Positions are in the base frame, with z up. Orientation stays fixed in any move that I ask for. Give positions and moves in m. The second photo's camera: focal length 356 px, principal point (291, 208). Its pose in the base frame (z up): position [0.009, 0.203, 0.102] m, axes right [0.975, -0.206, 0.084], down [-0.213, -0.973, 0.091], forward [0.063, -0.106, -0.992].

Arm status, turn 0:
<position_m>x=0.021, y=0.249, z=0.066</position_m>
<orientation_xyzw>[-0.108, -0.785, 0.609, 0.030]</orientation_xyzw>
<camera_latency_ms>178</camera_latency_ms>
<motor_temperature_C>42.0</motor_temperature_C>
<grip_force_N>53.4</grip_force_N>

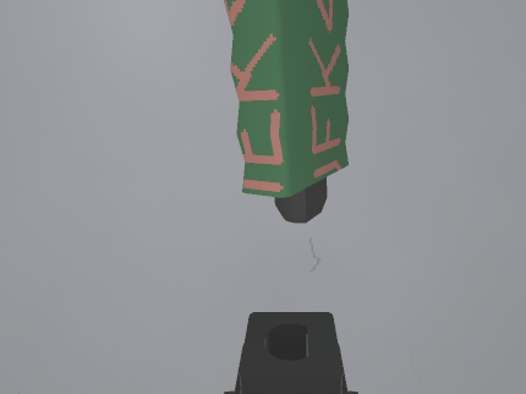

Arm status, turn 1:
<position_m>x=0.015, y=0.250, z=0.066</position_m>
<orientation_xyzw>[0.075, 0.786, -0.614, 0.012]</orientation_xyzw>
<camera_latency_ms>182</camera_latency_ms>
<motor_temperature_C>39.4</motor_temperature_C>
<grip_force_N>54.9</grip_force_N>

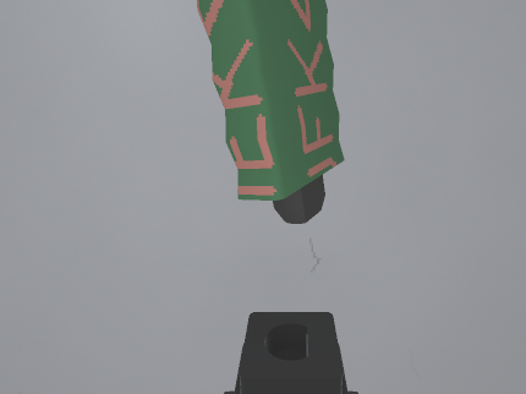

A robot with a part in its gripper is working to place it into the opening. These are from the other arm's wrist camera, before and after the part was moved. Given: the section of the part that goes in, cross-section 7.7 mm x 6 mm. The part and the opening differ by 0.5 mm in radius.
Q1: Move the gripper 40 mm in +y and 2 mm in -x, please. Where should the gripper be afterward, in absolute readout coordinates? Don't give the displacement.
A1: x=0.013, y=0.290, z=0.066
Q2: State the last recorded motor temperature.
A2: 39.4 C
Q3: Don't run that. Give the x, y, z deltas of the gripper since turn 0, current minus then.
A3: x=-0.006, y=0.001, z=0.000
